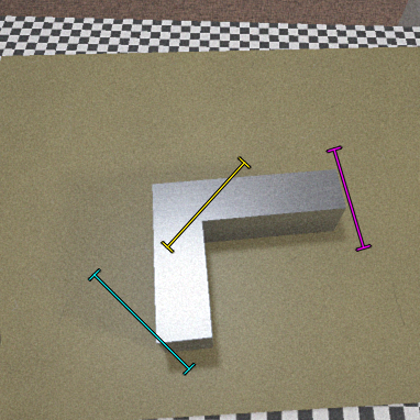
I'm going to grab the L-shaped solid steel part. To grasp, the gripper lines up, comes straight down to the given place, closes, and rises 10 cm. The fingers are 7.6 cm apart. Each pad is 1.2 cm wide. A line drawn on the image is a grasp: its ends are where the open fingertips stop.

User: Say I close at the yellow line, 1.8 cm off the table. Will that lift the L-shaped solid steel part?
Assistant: No.
